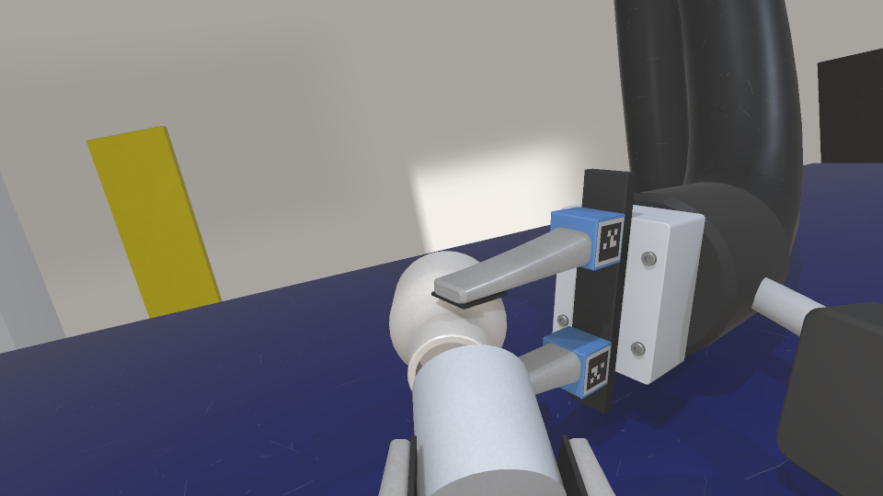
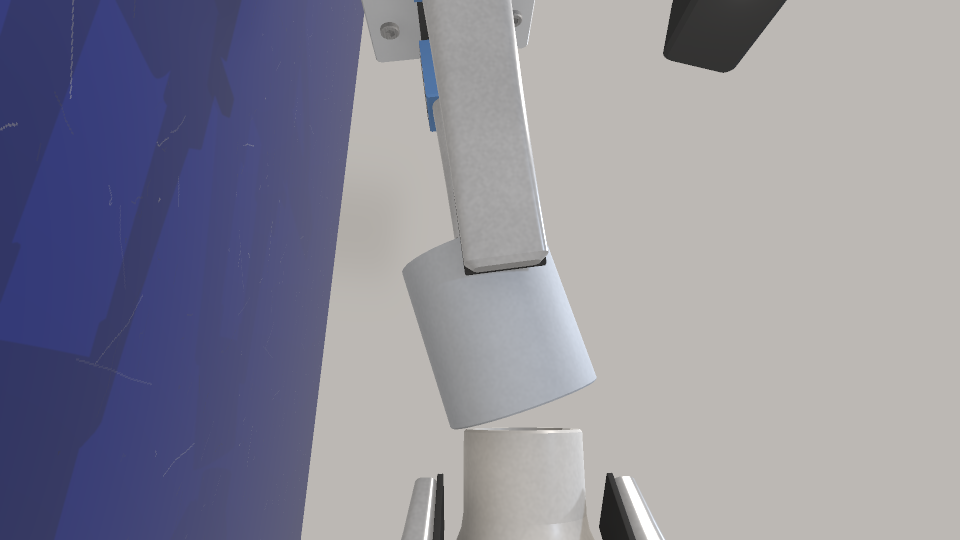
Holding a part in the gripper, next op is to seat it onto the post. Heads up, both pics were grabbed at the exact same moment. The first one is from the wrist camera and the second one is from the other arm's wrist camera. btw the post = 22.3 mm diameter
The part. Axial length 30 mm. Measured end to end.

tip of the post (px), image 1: (451, 375)
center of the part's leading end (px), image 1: (470, 386)
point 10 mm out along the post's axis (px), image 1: (453, 398)
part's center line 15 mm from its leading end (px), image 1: (480, 441)
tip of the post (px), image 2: (522, 428)
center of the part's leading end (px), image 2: (523, 402)
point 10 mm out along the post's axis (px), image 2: (521, 375)
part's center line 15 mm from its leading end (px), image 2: (497, 325)
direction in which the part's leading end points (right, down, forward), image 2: [0.32, 0.93, -0.18]
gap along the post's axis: 4.7 mm
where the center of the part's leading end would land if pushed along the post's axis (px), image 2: (524, 429)
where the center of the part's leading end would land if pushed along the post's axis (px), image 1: (469, 376)
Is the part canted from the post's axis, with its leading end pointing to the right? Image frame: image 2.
yes
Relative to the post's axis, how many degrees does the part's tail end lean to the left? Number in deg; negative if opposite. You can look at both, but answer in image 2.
18.0
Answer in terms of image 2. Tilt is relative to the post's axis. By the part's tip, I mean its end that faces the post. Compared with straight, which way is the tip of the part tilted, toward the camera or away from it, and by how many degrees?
Away from the camera, 6.7°
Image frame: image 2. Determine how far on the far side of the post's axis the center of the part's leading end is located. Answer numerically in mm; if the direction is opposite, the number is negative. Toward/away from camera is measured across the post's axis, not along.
-4.4
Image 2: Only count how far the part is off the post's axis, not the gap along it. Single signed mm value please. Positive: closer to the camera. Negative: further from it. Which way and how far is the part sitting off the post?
4.4
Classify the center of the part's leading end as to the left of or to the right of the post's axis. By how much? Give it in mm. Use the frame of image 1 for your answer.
4.4 mm right
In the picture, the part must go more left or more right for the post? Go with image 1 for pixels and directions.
More left
